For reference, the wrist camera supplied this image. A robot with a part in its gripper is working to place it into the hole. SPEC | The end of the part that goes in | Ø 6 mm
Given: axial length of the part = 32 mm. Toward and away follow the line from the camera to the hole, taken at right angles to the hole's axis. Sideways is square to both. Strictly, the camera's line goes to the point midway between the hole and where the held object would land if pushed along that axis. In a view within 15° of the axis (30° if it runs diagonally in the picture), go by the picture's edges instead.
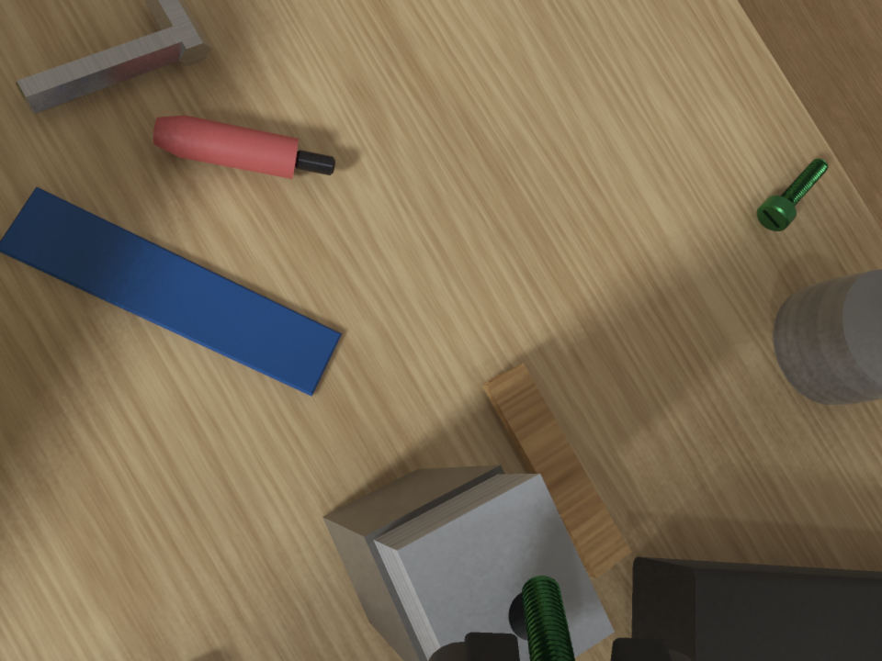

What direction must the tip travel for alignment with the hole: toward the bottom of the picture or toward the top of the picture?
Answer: Down

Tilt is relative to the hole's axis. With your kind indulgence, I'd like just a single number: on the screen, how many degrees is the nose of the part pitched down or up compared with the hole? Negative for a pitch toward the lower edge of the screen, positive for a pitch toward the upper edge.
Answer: +33°

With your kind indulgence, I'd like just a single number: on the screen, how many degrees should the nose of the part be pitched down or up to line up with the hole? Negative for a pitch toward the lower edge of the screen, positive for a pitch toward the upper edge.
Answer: -33°

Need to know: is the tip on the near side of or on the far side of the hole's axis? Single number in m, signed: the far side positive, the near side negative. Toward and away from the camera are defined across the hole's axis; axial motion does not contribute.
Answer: -0.0020

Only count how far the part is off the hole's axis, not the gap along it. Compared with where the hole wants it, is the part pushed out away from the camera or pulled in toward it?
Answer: Pulled in

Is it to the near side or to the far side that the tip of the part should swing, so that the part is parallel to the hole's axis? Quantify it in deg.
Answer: Near side, 3°

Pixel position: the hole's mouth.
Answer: (531, 615)

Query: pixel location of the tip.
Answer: (540, 591)

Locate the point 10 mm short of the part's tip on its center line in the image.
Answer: (548, 638)

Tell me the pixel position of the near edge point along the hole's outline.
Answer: (510, 606)

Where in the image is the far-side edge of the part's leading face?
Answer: (557, 599)

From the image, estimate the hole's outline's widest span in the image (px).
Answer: 51 px

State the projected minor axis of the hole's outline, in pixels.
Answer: 45 px

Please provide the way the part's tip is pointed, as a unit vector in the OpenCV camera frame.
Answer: [0.02, -0.30, 0.95]

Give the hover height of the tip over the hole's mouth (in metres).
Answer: 0.0051 m

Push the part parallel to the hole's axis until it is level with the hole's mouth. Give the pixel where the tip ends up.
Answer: (528, 586)
